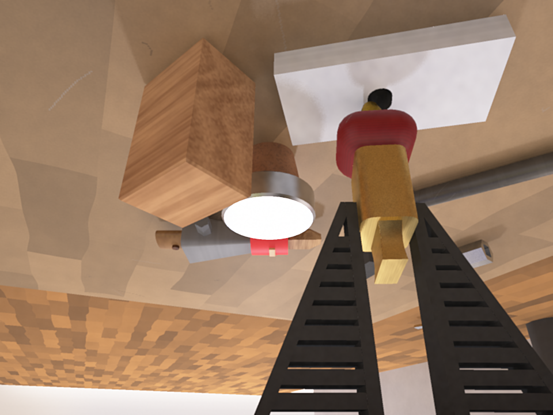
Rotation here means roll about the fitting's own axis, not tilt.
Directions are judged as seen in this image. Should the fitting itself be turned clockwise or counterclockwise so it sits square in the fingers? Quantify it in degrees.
clockwise, 7 deg
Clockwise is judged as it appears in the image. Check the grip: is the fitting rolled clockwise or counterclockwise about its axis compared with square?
counterclockwise
